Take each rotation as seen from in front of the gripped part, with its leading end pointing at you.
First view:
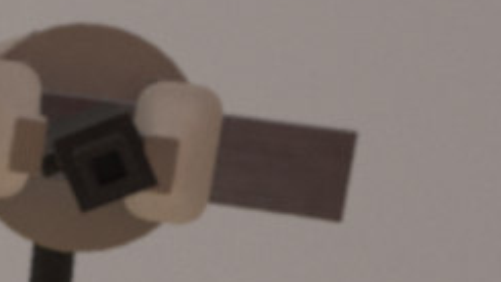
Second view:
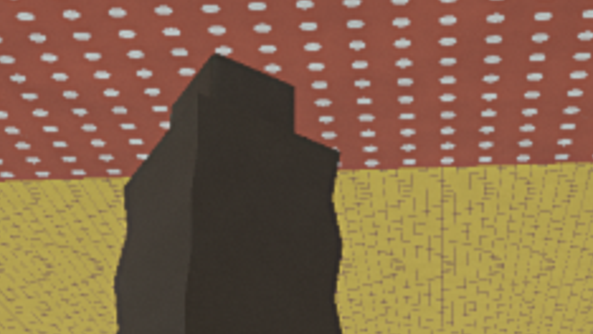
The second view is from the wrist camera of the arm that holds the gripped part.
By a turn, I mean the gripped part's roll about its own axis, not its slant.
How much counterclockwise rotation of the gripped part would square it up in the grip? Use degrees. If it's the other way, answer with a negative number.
-31
